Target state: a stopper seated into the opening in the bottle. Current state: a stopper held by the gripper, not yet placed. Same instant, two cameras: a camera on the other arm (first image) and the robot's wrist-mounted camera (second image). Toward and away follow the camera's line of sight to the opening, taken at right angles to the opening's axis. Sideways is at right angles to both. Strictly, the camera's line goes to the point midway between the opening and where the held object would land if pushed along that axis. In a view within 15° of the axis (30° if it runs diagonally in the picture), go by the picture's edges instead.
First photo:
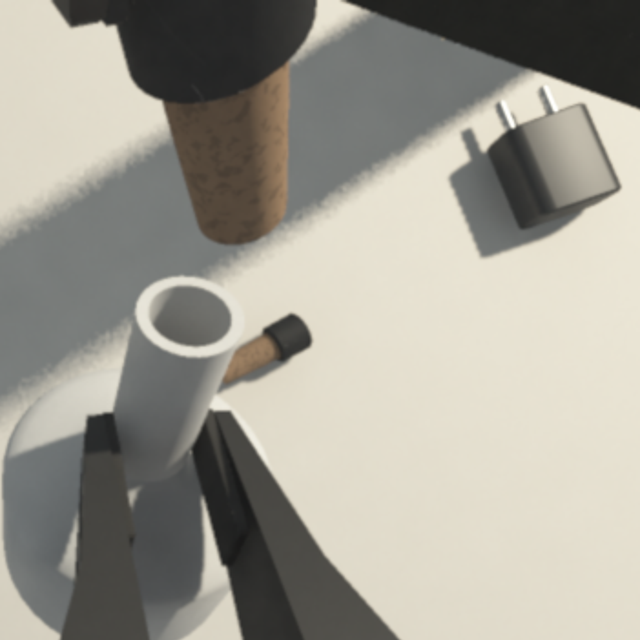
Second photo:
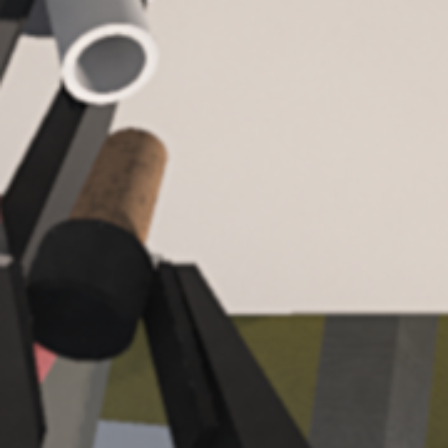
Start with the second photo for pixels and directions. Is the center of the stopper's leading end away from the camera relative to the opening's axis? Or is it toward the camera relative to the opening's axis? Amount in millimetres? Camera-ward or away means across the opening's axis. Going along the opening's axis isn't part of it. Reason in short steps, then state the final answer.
The second photo: tip at [134, 154], opening at [109, 65]
The first photo: tip at [240, 209], opening at [189, 315]
Let g be the gap along the axis, d the offset away from the second photo's camera, and s the offset to the right in the second photo
s ≈ -0.1 mm
In the second photo it looks 16.4 mm out along the axis: 0.62 g + 0.78 d = 16.4
In the first photo it looks 15.5 mm out along the axis: 0.7 g - 0.33 d + 0.63 s = 15.5
Solving: g = 23.4 mm, d = 2.4 mm
Final answer: away, 2.4 mm
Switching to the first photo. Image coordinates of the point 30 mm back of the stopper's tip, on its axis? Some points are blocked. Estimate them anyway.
[214, 14]
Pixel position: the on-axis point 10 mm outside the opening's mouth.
[204, 271]
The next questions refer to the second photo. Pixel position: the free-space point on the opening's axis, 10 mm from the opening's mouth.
[118, 97]
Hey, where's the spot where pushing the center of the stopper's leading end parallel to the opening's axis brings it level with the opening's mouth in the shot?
[111, 74]
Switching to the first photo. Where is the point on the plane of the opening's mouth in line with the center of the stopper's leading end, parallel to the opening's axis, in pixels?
[200, 323]
